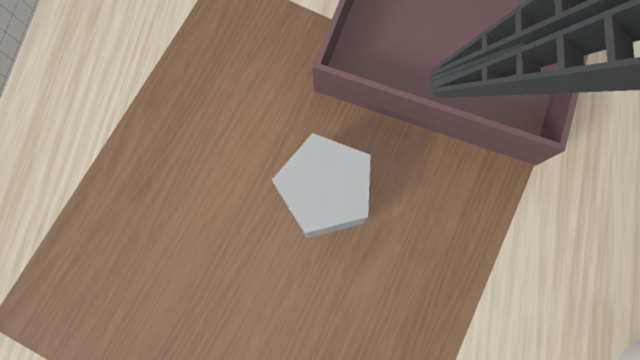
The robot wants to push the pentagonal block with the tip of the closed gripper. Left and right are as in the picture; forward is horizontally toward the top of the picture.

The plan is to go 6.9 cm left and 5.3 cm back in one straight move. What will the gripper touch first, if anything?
Nothing
